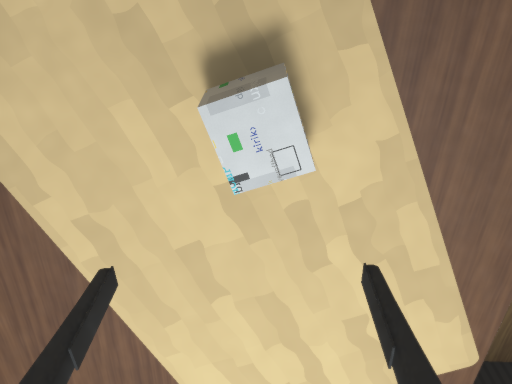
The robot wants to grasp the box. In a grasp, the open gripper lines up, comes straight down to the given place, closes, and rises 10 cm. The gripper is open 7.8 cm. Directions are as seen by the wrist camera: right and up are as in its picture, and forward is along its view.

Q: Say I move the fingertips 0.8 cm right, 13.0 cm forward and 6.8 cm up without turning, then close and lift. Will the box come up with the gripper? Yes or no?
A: Yes

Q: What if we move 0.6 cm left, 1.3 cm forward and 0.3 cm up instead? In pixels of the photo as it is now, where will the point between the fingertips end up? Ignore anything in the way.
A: (222, 259)

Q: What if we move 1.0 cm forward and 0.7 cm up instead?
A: (239, 248)

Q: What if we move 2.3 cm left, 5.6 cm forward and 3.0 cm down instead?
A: (193, 314)

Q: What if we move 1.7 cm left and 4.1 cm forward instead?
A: (203, 253)
